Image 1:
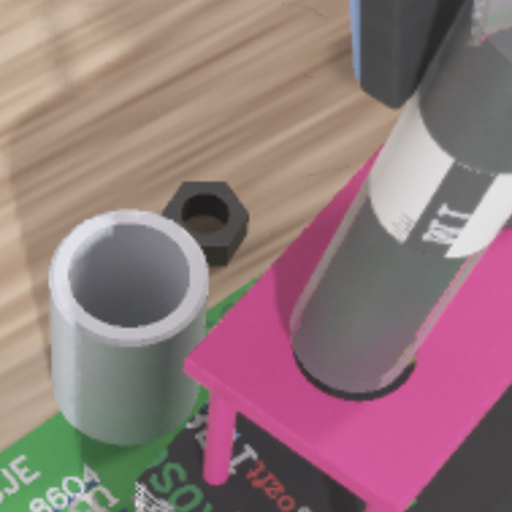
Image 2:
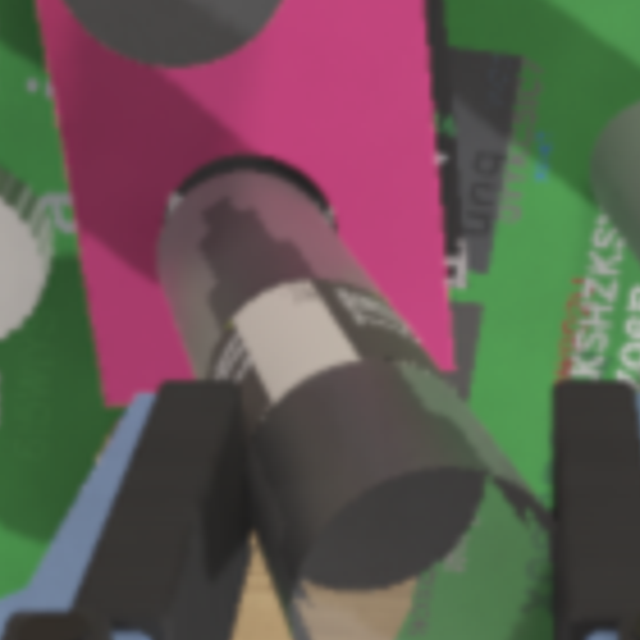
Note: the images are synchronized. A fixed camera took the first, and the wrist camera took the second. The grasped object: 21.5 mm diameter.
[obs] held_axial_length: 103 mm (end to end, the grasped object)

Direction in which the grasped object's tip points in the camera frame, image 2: [-0.27, -0.33, 0.91]
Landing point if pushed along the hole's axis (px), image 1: (347, 347)
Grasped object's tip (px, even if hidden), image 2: (243, 255)
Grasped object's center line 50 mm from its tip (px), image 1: (434, 199)
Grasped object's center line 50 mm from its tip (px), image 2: (312, 380)
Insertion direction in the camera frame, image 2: [-0.10, -0.40, 0.91]
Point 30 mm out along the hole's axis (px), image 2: (243, 322)
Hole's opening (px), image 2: (250, 238)
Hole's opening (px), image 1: (355, 345)
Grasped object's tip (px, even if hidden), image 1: (348, 338)

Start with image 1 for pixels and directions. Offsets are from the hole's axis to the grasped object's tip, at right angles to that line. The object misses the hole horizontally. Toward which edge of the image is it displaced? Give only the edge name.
left

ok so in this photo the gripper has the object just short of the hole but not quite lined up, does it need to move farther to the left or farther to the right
farther to the right
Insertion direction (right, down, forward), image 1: [0.02, 0.51, 0.86]
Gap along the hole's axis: 3.2 mm
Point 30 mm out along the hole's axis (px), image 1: (373, 255)

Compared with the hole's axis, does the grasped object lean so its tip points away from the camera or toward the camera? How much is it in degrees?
Away, 2 degrees

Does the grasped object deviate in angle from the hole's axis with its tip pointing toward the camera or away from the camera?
Away

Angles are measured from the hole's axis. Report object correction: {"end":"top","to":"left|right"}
{"end":"top","to":"left"}

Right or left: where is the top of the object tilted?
right
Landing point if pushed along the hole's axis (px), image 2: (244, 247)

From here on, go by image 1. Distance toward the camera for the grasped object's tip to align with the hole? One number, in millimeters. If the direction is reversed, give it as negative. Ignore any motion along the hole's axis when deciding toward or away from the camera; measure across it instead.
-0.6

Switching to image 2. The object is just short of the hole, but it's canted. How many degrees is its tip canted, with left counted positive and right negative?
+9°

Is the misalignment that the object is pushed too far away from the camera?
Yes

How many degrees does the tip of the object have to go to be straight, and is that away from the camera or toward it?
5°, toward the camera
